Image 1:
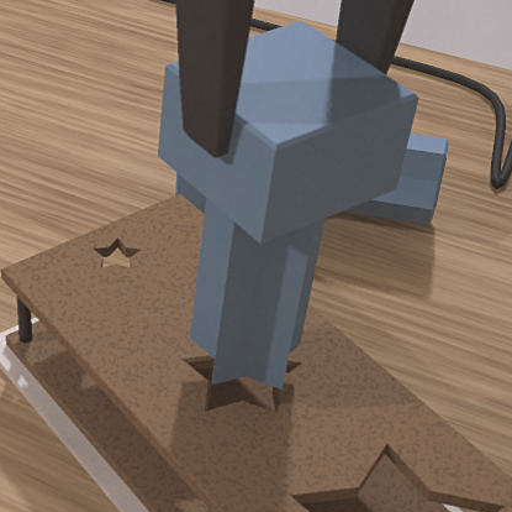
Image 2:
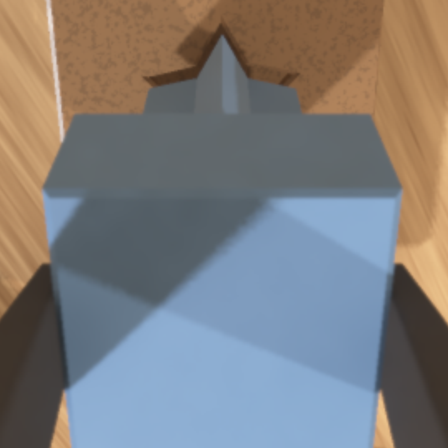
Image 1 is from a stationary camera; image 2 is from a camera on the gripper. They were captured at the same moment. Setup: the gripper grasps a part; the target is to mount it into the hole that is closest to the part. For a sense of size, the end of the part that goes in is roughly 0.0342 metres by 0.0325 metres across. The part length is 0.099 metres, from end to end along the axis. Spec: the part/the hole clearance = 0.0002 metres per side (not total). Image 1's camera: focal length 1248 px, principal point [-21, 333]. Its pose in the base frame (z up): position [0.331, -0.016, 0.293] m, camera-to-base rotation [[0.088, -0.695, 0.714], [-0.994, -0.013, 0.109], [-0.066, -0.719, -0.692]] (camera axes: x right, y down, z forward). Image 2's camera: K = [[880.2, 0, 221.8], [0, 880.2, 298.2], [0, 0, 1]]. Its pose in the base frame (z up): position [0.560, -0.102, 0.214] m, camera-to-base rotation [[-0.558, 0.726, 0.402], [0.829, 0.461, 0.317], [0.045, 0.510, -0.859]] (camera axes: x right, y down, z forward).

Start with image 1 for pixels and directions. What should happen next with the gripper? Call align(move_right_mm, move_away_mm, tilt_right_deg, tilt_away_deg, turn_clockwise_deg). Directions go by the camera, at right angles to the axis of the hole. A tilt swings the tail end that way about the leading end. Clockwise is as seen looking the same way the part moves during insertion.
align(-0.2, 0.0, -2, -2, 0)
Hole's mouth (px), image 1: [242, 375]
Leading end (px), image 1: [244, 356]
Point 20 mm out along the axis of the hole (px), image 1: [247, 329]
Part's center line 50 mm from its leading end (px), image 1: [265, 229]
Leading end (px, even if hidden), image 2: [222, 110]
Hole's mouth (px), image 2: [221, 99]
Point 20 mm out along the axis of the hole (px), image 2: [225, 127]
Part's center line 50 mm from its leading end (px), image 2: [222, 197]
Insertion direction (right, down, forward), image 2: [-0.04, -0.51, 0.86]
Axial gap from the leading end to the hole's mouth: 8.1 mm
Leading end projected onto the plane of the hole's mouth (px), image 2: [220, 99]
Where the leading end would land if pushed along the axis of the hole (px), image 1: [242, 375]
